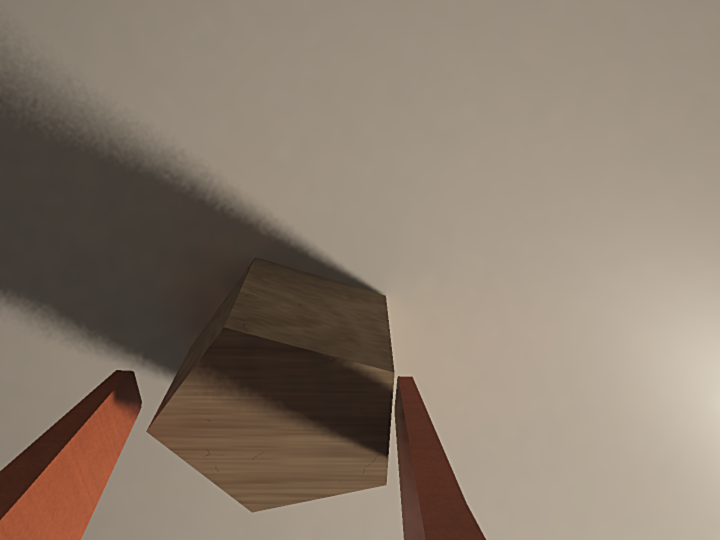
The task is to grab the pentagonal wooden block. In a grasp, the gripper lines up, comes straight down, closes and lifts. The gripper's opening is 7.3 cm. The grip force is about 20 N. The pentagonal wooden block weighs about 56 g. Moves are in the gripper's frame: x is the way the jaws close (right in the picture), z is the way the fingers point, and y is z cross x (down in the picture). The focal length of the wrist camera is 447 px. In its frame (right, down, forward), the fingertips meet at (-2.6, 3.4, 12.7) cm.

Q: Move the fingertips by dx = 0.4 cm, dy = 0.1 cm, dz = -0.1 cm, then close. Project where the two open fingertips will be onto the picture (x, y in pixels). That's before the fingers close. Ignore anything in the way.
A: (149, 393) and (408, 398)

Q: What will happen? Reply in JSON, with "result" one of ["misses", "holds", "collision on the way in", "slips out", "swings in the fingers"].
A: {"result": "holds"}

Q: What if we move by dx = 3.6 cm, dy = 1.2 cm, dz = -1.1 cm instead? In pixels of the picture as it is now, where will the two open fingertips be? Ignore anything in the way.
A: (260, 449) and (522, 453)

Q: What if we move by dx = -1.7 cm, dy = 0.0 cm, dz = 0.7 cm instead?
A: (91, 368) and (337, 373)

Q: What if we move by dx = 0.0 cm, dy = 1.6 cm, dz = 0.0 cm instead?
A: (148, 427) and (392, 432)
